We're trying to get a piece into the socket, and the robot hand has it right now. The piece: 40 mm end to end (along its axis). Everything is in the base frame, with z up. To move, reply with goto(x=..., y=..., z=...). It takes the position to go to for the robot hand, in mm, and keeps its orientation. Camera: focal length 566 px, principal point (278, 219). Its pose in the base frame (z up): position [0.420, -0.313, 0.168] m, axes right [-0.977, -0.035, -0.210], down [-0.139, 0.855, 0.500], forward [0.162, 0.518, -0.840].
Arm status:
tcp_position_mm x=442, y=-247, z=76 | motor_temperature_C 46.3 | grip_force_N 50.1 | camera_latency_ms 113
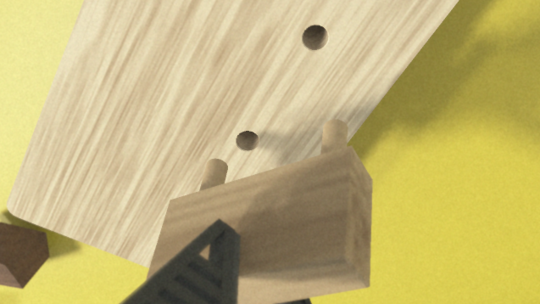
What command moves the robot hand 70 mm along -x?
goto(x=372, y=-247, z=76)
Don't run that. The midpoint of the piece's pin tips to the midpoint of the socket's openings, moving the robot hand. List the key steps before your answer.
Now at x=442, y=-247, z=76
Move by x=2, y=-9, z=-13
x: 442 + 2 = 444
y: -247 - 9 = -256
z: 76 - 13 = 63
Answer: goto(x=444, y=-256, z=63)
